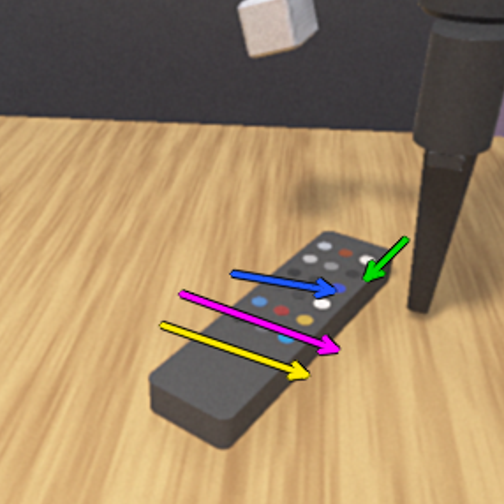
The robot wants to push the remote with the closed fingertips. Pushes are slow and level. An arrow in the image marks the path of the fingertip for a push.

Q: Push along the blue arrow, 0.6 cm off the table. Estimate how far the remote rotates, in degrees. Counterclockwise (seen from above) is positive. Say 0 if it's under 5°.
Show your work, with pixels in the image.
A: The push goes from (233, 273) to (332, 290).
In the image, it goes mostly right.
The center of mass is at (284, 321).
The push's line passes above the center of mass.
Pushing right, above the center of mass, turns it clockwise.
Answer: -21
